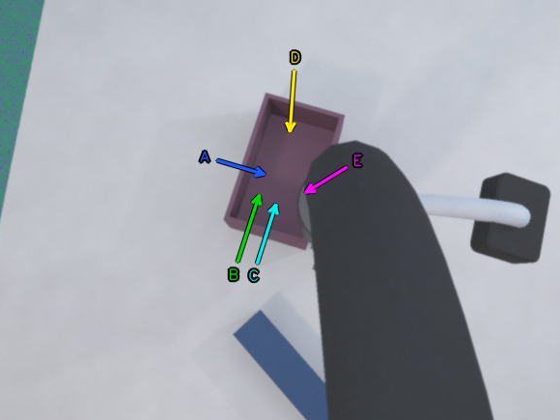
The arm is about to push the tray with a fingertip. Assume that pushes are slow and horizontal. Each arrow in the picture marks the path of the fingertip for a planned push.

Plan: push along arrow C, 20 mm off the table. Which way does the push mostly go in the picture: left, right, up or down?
up

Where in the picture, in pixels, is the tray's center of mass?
(286, 174)

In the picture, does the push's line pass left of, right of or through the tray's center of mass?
Through it

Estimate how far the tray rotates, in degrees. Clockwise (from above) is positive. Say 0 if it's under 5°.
0
